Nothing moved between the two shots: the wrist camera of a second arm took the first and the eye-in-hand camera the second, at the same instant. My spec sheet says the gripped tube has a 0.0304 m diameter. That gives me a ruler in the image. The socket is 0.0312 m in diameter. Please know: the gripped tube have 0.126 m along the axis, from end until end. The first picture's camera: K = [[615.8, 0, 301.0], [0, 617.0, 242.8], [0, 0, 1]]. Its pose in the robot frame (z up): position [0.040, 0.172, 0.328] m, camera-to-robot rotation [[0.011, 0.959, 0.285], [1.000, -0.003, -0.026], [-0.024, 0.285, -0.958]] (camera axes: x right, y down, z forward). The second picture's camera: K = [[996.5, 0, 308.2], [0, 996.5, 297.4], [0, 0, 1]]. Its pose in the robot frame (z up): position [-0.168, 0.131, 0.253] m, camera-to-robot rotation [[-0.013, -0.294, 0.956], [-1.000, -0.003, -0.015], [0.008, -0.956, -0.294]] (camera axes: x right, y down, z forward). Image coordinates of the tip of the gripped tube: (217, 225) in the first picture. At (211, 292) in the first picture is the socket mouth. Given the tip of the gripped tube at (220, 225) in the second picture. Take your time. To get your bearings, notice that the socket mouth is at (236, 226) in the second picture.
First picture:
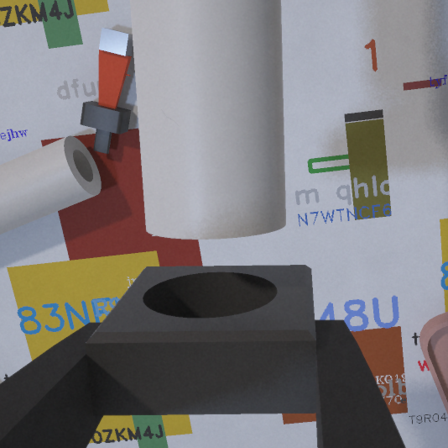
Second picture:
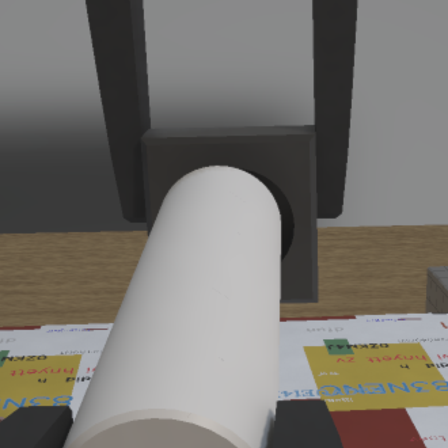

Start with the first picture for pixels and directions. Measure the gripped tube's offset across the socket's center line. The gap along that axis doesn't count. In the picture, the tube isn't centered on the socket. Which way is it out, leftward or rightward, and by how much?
Rightward, 2.1 mm

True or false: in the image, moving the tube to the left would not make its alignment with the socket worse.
True

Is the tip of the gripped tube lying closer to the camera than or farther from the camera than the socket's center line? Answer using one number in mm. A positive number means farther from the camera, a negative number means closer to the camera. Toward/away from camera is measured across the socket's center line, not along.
-5.0

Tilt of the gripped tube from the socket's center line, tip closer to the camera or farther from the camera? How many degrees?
closer, 4 degrees

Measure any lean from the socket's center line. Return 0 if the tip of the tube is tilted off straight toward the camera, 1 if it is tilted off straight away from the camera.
0
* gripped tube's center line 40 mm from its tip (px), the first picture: (208, 34)
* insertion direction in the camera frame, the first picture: [0.01, 0.96, 0.27]
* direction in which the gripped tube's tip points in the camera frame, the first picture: [0.02, 0.98, 0.21]
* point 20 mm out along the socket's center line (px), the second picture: (231, 246)
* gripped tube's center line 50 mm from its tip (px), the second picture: (204, 300)
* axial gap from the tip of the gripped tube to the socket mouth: 17.3 mm
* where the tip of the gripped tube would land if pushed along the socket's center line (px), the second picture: (224, 209)
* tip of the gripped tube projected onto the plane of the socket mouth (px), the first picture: (220, 299)

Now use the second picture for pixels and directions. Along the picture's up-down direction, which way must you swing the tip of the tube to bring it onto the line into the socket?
Downward

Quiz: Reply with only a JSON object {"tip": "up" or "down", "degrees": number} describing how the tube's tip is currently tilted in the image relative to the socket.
{"tip": "up", "degrees": 4}
